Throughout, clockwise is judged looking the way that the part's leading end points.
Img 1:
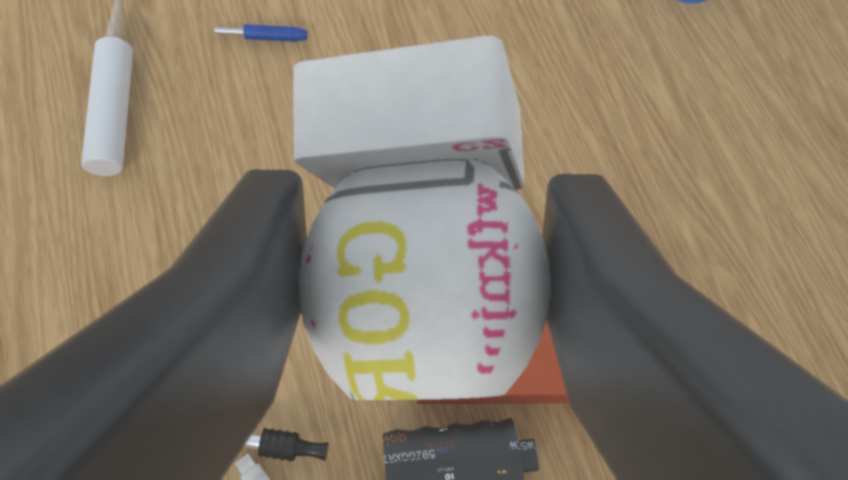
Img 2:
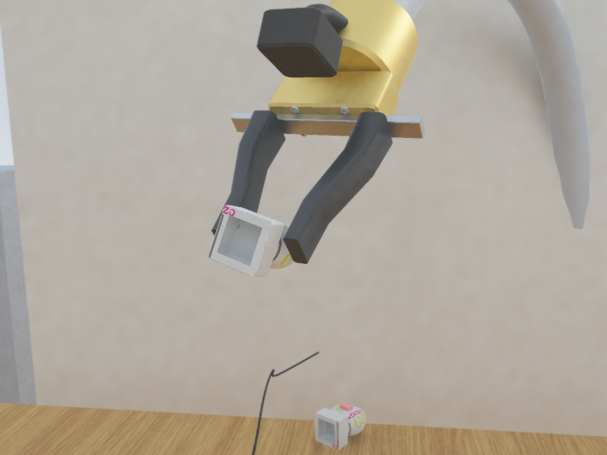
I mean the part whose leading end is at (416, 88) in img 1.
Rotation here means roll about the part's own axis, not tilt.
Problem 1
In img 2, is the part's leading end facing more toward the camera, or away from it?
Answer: Toward
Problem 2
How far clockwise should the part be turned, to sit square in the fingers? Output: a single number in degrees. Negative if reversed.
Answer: 13
